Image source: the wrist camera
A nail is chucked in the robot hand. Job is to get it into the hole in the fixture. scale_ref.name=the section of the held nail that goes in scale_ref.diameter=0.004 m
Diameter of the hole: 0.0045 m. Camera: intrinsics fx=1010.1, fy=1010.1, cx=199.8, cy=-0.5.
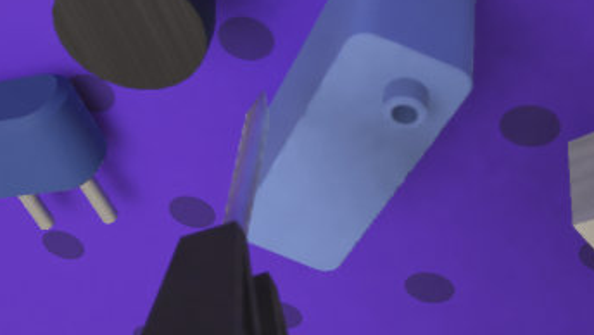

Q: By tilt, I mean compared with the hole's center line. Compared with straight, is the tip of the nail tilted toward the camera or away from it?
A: The tip is tilted 2.1° toward the camera.
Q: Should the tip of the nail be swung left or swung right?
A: It should be swung right.
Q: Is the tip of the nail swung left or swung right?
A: It's swung left.
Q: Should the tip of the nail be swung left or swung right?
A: It should be swung right.
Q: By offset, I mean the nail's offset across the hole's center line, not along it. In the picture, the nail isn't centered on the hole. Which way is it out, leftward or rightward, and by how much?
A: Leftward, 24 mm
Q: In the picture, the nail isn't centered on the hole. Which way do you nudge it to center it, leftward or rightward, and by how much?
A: Rightward, 24 mm
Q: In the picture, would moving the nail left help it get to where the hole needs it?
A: No
